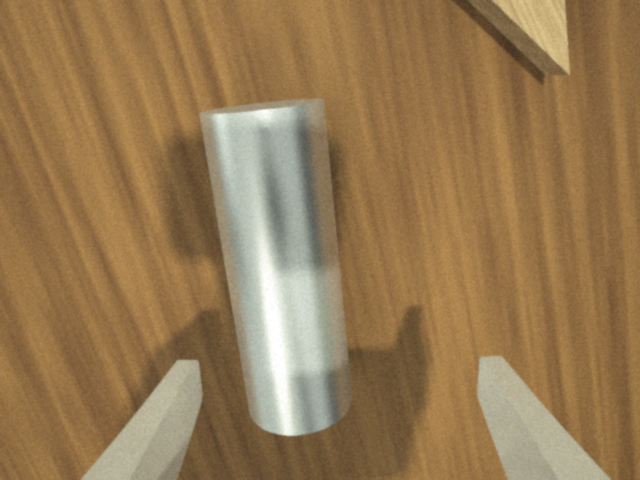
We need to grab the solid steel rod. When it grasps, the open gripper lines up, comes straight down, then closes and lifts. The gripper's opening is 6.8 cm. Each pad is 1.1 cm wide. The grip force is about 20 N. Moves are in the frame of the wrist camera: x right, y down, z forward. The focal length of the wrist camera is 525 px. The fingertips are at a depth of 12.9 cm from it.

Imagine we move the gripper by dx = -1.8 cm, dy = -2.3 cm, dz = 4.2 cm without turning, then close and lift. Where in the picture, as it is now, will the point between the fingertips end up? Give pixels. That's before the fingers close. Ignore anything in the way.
(280, 271)

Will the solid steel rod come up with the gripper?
No
